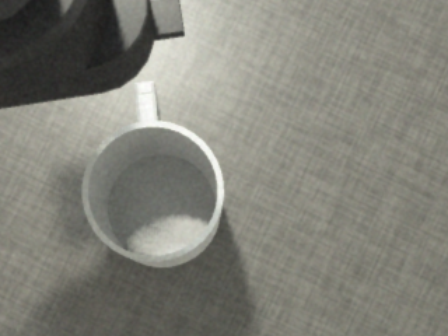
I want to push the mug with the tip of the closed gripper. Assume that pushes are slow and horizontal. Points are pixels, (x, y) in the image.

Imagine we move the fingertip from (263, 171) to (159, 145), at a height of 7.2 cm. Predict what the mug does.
It slides, and turns counterclockwise by about 25° (seen from above).
